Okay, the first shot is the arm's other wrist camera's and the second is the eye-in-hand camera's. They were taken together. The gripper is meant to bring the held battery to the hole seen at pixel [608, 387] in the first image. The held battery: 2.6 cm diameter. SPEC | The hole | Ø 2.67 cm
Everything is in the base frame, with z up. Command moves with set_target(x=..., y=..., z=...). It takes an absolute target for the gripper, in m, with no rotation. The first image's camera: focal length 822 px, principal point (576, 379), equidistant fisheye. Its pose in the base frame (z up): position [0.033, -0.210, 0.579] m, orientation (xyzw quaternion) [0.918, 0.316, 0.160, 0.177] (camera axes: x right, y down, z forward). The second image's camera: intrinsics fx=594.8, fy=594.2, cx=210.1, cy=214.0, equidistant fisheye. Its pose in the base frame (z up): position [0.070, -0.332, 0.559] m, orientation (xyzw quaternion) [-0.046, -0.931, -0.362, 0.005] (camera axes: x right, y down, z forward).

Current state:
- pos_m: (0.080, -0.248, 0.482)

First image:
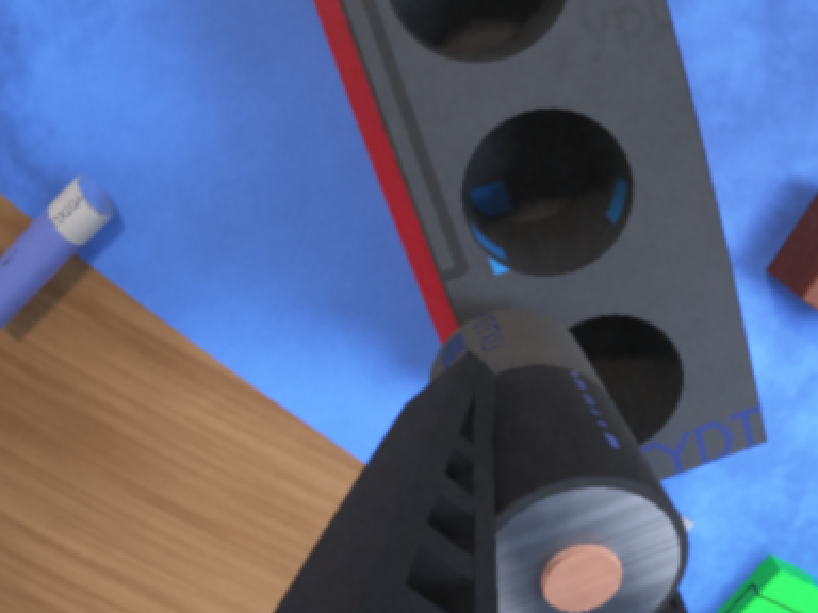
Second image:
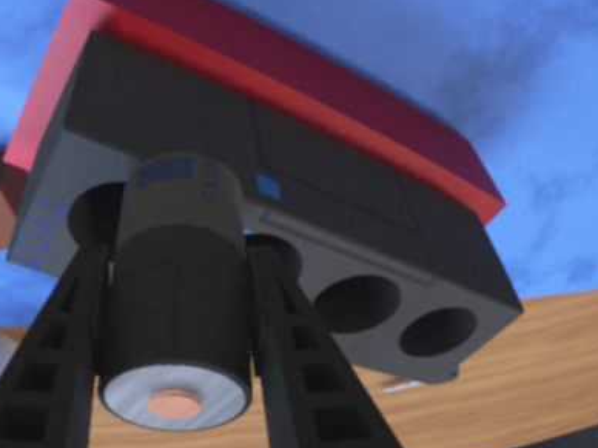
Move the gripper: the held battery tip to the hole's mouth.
set_target(x=0.095, y=-0.239, z=0.480)
